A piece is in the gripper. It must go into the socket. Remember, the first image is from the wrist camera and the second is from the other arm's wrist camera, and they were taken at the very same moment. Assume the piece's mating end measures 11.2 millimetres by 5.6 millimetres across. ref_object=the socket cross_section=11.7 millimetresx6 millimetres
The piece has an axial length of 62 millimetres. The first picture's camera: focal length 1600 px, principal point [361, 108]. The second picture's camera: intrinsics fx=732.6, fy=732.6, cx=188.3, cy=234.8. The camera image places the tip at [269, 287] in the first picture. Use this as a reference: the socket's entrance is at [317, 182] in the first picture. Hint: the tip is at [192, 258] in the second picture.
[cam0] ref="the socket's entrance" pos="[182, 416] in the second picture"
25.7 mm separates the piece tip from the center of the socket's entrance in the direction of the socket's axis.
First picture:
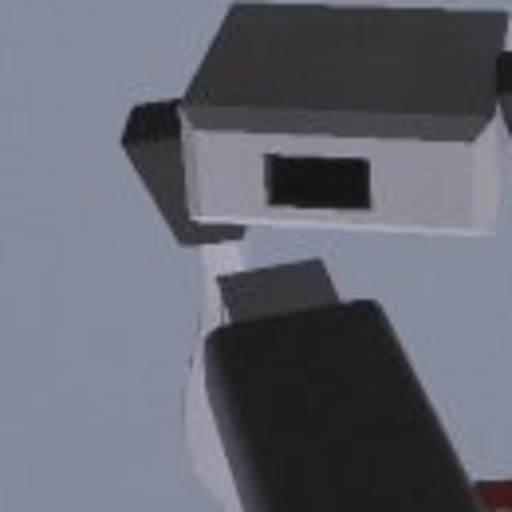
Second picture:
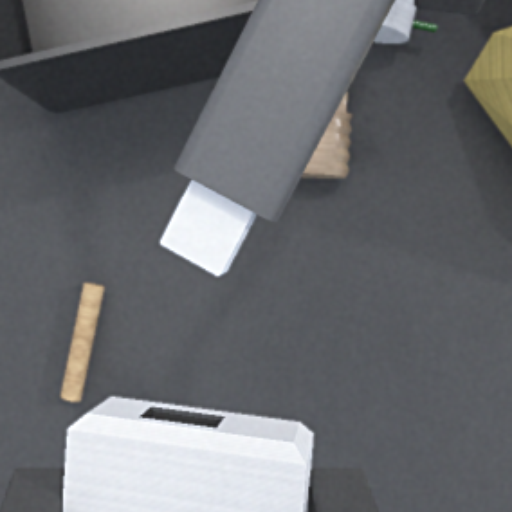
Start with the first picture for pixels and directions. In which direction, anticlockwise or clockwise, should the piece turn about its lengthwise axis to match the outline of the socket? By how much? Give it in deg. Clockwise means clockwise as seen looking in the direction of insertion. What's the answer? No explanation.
0.0 deg
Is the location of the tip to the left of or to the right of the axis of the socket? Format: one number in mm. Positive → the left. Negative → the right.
1.3
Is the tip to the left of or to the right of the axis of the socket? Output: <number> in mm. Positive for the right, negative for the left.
-1.3
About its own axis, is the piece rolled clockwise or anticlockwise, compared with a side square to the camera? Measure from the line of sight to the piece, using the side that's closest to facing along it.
Clockwise
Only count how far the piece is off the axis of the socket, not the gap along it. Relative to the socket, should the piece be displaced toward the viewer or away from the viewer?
Away from the viewer
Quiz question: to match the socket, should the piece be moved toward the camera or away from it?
Away from it
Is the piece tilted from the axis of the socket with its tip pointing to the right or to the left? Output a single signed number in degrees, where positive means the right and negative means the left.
-22.9
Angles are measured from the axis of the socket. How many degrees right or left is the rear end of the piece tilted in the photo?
22.9° right.
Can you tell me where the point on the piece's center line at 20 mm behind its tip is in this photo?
[316, 405]
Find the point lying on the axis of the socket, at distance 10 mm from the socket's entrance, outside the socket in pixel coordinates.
[302, 226]
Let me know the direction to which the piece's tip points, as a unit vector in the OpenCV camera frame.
[-0.27, -0.45, 0.85]
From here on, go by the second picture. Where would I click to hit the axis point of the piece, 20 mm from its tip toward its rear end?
[249, 150]
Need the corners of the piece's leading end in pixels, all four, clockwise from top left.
[160, 244], [169, 242], [223, 273], [217, 276]
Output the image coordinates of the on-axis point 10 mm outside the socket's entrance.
[187, 356]
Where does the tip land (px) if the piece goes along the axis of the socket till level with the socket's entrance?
[181, 412]
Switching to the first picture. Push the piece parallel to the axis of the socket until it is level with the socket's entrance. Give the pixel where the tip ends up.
[310, 166]
